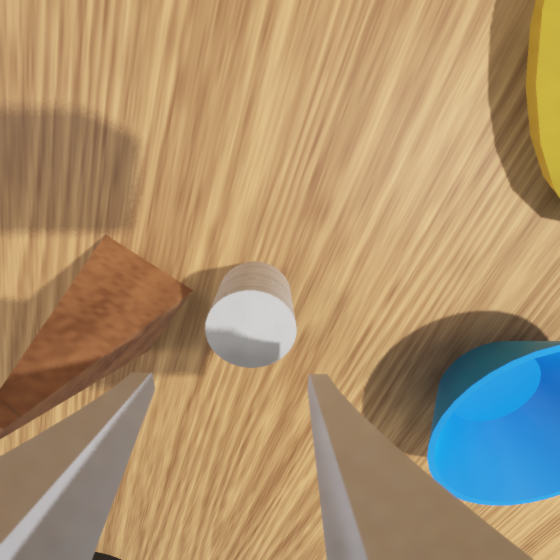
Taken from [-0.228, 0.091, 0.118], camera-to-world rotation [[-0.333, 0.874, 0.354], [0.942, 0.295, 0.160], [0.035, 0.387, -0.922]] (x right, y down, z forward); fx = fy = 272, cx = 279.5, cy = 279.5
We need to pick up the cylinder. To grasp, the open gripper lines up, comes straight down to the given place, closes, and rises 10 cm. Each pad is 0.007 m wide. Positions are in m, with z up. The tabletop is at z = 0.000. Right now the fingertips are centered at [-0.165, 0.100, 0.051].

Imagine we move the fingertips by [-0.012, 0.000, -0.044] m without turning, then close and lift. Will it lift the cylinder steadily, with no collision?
Yes
